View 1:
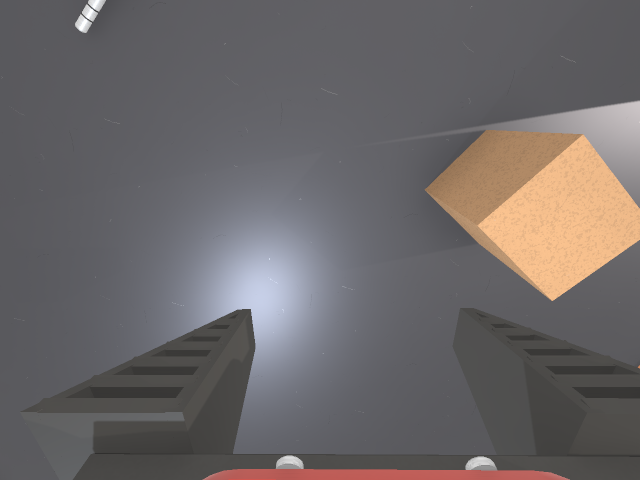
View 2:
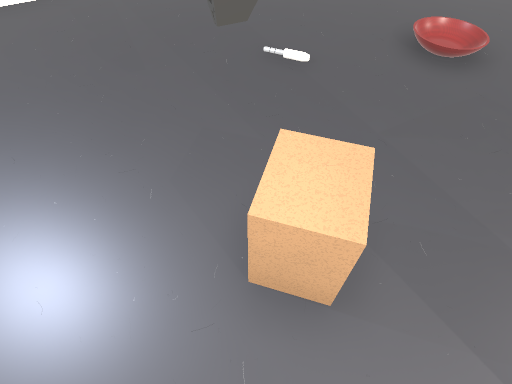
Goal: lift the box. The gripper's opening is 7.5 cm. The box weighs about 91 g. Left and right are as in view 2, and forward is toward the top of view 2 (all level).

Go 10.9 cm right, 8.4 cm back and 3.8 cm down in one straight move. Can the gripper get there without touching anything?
Yes
